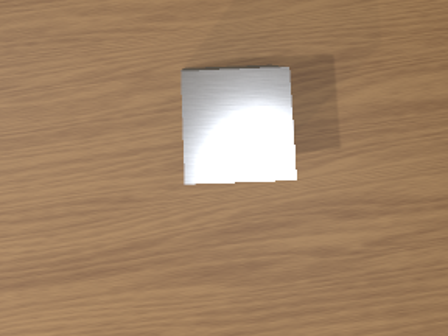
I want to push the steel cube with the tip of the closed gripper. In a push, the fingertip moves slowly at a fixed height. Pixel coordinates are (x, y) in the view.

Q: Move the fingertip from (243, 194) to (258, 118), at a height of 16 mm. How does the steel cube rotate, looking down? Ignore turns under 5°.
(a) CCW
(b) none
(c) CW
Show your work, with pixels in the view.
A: In the view, it goes mostly up.
The center of mass is at (232, 117).
The push's line passes right of the center of mass.
Pushing up, right of the center of mass, turns it counterclockwise.
Answer: a
